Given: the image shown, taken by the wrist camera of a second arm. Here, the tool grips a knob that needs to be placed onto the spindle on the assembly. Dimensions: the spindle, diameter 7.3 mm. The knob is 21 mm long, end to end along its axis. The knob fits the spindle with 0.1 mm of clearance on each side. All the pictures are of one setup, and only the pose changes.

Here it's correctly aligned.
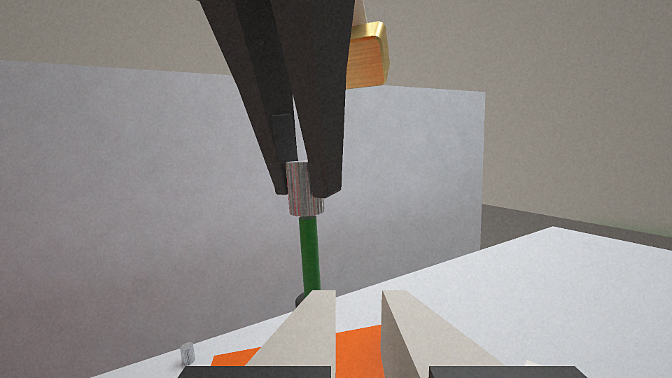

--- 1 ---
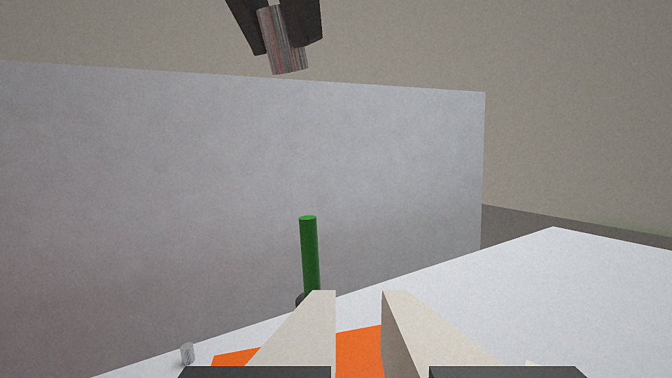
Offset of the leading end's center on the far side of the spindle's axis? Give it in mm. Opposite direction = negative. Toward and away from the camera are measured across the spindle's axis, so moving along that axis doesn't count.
2.4
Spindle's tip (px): (307, 217)
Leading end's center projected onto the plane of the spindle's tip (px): (301, 216)
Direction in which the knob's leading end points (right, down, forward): [0.17, 0.87, 0.47]
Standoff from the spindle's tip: 57.9 mm

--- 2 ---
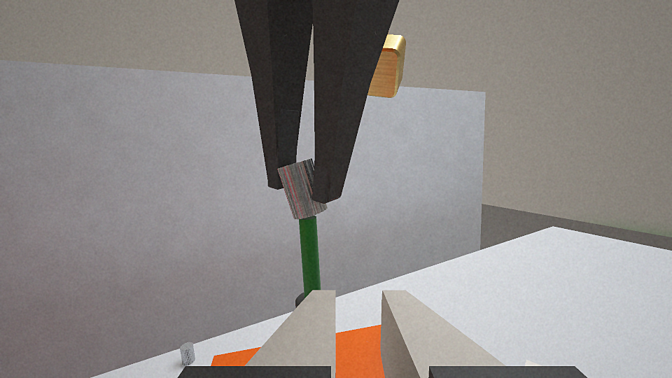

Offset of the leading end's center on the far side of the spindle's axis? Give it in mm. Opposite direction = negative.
-1.8
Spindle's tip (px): (307, 217)
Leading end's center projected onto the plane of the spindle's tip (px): (311, 218)
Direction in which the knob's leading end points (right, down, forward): [0.29, 0.95, 0.14]
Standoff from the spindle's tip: 2.3 mm

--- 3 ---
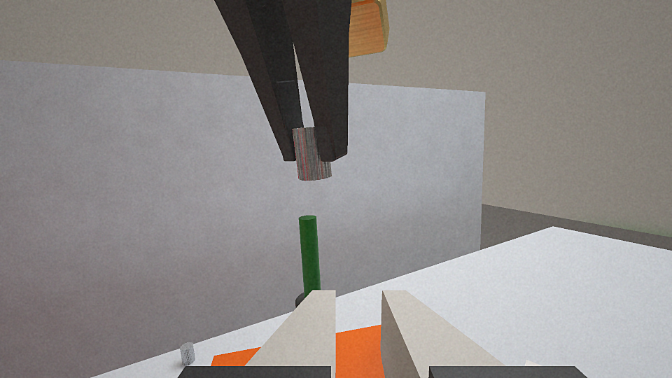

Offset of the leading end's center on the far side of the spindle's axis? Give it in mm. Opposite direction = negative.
5.9
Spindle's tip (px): (307, 217)
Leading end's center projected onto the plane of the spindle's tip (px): (317, 213)
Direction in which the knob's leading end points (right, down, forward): [0.09, 0.97, 0.23]
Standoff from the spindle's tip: 15.8 mm
